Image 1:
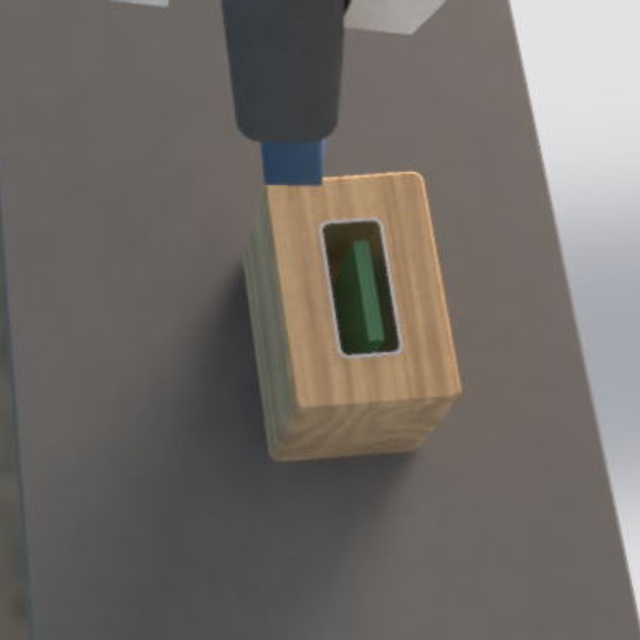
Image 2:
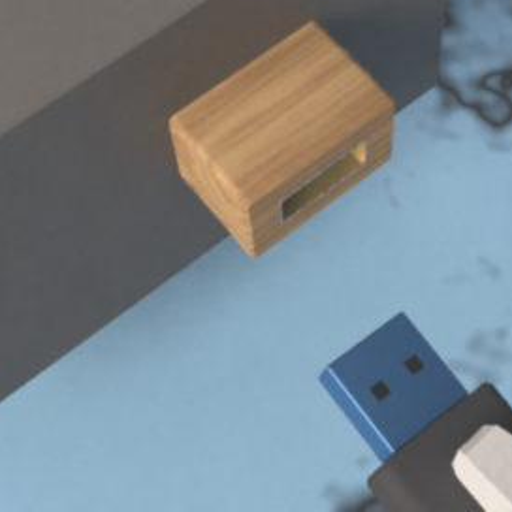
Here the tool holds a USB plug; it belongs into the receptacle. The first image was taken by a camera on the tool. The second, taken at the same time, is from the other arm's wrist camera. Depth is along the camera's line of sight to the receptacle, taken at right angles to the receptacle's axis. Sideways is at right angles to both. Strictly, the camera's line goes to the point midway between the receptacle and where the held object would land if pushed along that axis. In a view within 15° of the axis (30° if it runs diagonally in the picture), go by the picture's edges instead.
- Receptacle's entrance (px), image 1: [360, 286]
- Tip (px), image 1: [298, 118]
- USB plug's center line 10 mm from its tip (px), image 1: [295, 47]
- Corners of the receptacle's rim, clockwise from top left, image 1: [321, 224], [378, 220], [400, 351], [341, 356]
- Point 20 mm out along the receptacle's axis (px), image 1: [414, 176]
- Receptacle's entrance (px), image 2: [323, 181]
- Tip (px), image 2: [360, 344]
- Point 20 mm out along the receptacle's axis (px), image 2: [437, 304]
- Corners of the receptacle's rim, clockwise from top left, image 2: [280, 202], [365, 140], [364, 161], [282, 221]
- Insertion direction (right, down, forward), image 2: [-0.62, -0.64, 0.45]
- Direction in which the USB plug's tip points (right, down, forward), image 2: [-0.61, -0.74, 0.30]
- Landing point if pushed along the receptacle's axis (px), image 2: [274, 245]
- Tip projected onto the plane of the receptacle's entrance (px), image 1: [270, 212]
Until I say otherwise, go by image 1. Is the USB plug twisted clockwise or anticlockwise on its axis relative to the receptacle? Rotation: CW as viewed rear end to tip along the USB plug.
Clockwise
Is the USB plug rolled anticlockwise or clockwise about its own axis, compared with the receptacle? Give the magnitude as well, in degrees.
12 deg clockwise
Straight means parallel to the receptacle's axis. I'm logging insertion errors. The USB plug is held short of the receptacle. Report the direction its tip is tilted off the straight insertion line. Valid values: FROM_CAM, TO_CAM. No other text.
FROM_CAM
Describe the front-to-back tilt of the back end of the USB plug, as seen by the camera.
Leaning toward the camera
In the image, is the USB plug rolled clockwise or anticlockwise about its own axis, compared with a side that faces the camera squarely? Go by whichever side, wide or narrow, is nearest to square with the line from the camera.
Clockwise
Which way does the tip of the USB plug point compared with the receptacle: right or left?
Right
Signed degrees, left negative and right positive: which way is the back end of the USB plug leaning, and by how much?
-9°
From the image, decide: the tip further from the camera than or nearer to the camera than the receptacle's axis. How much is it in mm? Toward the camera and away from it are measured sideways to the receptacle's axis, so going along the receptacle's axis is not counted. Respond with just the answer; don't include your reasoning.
3.8 mm further
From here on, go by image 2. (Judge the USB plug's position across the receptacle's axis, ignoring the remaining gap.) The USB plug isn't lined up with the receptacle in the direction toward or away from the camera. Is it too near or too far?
Too far
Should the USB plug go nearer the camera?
Yes
